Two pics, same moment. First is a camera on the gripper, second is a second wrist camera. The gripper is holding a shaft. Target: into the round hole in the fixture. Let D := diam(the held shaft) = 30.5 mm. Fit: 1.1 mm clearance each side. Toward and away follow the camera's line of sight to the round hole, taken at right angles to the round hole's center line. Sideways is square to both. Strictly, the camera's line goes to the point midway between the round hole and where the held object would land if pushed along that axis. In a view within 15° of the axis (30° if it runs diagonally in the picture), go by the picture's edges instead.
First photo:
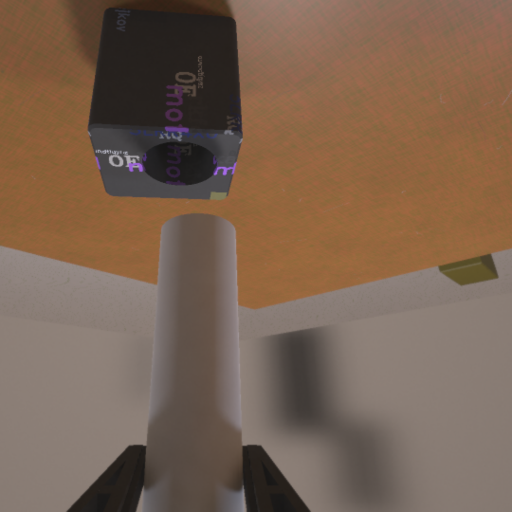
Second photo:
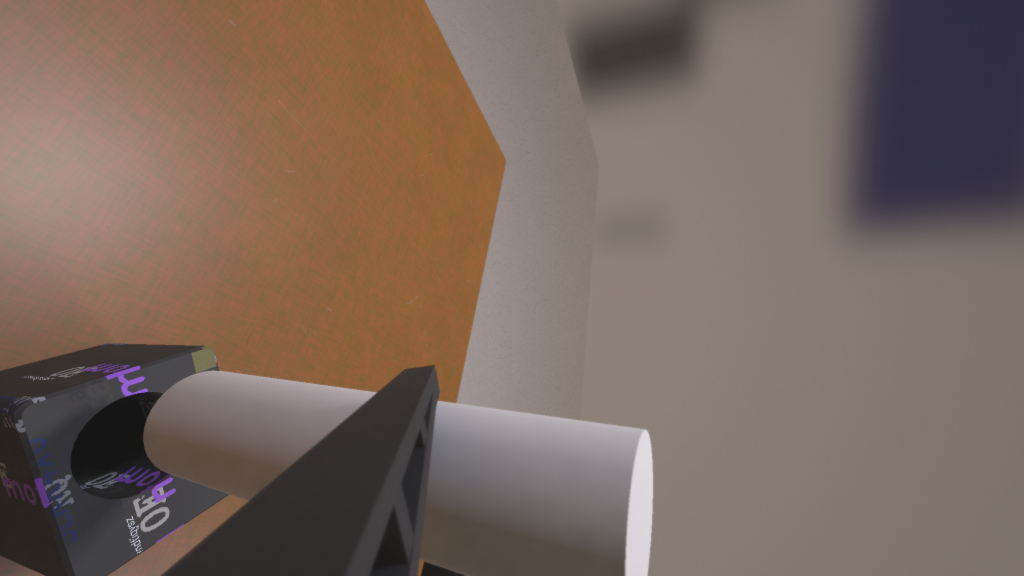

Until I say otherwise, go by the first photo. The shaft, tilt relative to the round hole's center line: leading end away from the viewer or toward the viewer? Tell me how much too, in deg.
Away, 3.5°

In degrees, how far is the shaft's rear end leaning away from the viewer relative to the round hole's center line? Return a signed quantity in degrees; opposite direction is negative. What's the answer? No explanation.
-3.5

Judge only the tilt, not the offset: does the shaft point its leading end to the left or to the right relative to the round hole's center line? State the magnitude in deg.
Right, 1.1°

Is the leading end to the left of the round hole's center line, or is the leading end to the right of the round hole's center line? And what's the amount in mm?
Right, 8 mm

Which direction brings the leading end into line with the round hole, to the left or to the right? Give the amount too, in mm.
Left, 8 mm

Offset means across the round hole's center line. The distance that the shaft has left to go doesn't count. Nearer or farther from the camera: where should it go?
nearer

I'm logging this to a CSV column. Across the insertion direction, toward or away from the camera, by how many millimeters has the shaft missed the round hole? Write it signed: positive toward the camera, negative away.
-4
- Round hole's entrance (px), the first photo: (179, 165)
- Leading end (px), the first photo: (198, 232)
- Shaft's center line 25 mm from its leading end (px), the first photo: (197, 290)
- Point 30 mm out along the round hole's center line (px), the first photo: (178, 228)
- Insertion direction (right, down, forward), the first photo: [-0.02, -0.91, 0.40]
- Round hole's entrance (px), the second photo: (138, 443)
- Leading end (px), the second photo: (205, 421)
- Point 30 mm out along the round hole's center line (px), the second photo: (198, 454)
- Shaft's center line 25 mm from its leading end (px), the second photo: (258, 433)
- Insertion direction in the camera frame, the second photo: [-0.93, 0.03, 0.38]
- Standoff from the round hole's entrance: 30 mm
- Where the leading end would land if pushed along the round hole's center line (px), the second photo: (146, 414)
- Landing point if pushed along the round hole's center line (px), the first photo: (198, 171)
